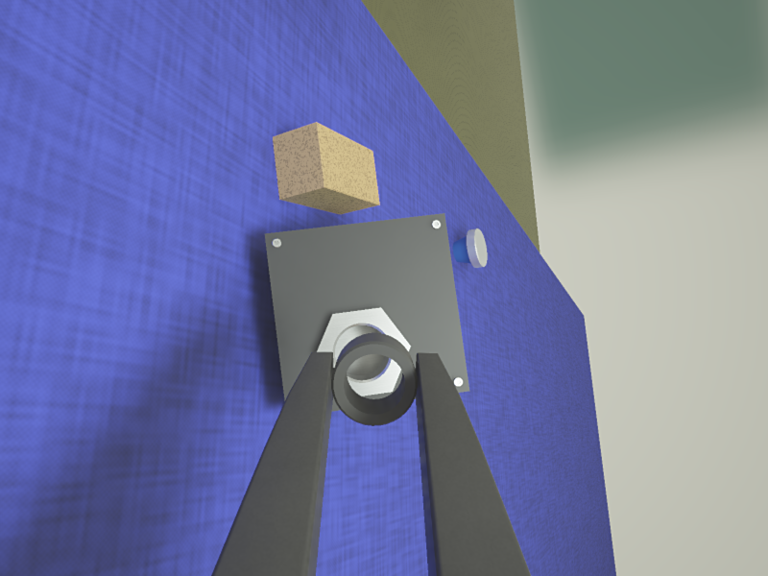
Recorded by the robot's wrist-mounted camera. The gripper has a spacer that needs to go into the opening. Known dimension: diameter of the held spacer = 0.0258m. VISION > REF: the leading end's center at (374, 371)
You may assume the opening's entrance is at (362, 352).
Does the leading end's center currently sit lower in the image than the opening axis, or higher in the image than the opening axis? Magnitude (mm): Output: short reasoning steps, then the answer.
Leading end at (374, 371), opening at (362, 352)
Gap along the axis ≈ 88.6 mm
Pushed straight in, it lands at (361, 355)
Its miss has a component of 2.4 px down in the image
Scale that way ≈ 2.04 px/mm
Offset = 2.4 / 2.04 = 1.2 mm
=> lower, 1.2 mm

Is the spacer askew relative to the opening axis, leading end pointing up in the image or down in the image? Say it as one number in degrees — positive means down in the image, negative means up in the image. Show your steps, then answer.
Leading end at (374, 371)
10 mm back along its center line: (374, 379)
If it were straight, that would be at (377, 374)
The difference has a component of 4.9 px down in the image
At about 3.29 px/mm, that's 4.9 / 3.29 = 1.5 mm
Its back end leans asin(1.5 / 10) = 9° that way, so its leading end points up in the image
=> -9

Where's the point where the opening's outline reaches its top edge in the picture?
(362, 325)

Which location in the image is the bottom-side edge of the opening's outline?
(362, 380)

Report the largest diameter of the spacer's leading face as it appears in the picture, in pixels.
79 px

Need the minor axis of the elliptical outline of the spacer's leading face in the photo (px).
77 px

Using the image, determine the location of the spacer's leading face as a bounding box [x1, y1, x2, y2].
[335, 332, 413, 410]

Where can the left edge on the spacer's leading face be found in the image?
(335, 371)

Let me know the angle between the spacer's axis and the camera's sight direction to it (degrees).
14 deg

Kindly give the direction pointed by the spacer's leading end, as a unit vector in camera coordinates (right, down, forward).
[-0.02, -0.08, 1.00]
